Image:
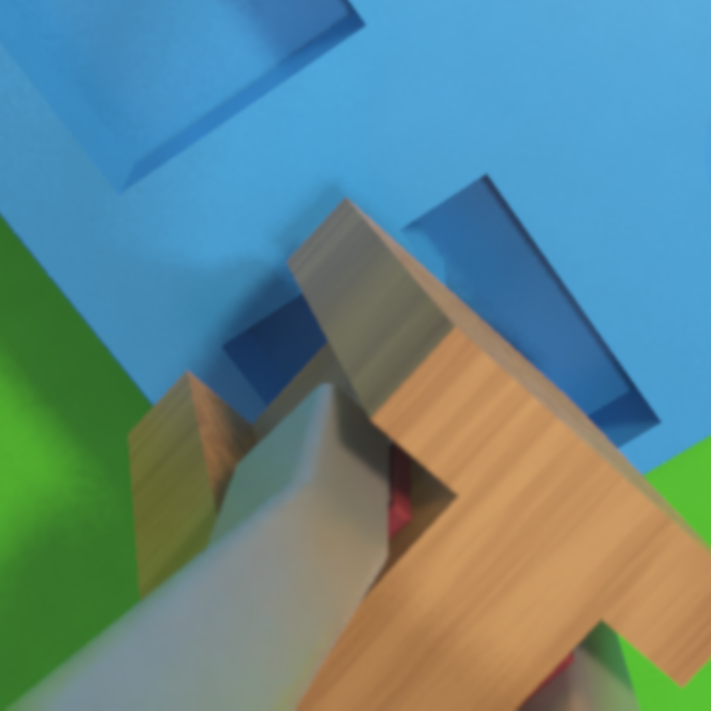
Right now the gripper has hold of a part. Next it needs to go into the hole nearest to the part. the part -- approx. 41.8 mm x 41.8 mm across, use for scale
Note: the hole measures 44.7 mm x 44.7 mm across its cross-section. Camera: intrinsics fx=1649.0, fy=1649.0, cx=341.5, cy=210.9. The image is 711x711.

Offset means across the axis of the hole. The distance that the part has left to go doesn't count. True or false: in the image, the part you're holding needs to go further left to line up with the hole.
False
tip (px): (353, 416)
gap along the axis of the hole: 14 mm
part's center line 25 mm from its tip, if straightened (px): (348, 507)
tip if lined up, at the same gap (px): (445, 429)
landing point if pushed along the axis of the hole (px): (355, 372)

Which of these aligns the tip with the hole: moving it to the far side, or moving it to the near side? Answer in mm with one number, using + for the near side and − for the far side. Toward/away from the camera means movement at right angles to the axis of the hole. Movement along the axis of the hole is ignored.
-2
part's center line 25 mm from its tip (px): (386, 481)

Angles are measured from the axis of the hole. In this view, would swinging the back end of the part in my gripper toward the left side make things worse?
No

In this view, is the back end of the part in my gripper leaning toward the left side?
No

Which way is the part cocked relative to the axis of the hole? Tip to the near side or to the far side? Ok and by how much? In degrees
7° to the far side

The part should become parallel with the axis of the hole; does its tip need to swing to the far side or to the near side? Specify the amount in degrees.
7° to the near side

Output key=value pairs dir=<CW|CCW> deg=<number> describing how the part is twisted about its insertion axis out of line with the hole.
dir=CCW deg=11

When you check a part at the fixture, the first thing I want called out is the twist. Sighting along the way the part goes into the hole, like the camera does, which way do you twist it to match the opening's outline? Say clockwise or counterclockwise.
clockwise
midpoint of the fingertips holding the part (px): (429, 556)
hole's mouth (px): (442, 384)
